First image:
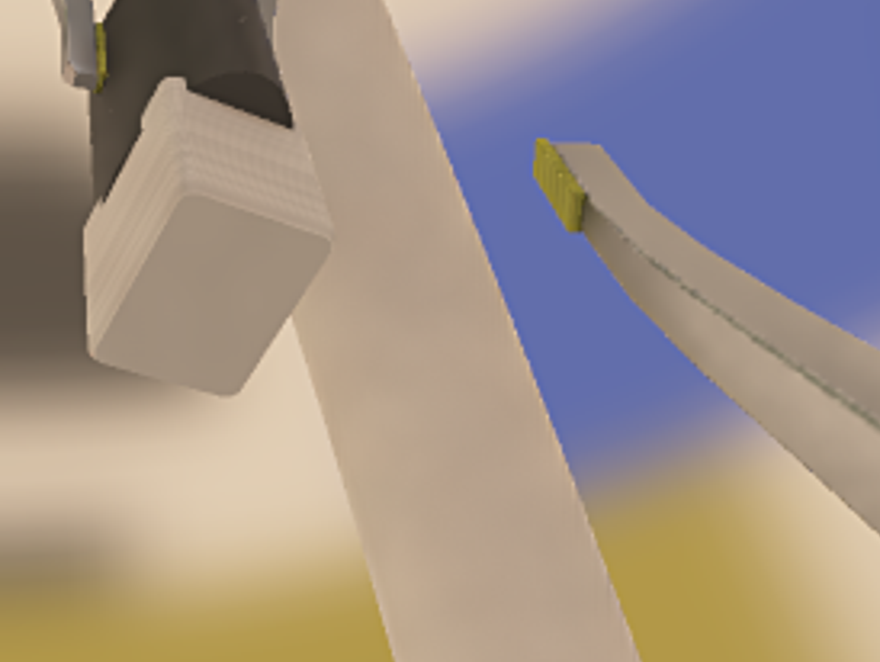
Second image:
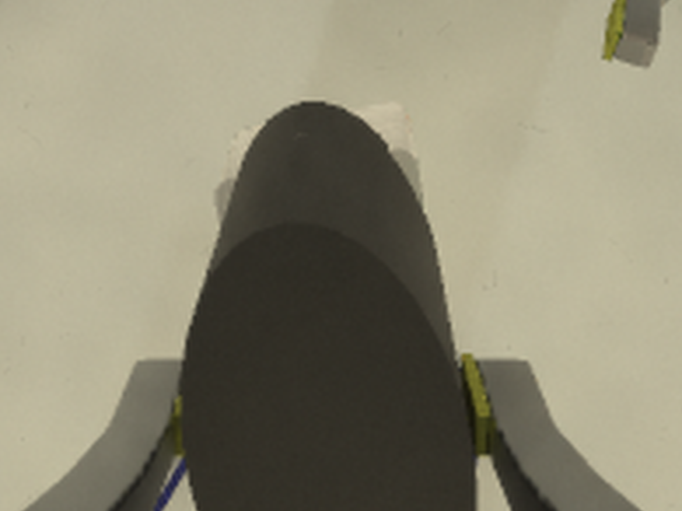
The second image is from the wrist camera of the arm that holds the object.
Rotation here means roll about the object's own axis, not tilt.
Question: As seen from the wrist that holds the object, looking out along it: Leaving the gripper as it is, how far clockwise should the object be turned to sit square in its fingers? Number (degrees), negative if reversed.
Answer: 10
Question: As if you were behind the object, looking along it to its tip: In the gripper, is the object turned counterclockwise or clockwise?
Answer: Counterclockwise
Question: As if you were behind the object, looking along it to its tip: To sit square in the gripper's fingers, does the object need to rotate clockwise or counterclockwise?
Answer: Clockwise
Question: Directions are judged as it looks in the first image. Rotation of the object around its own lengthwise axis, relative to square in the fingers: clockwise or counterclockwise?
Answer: Clockwise
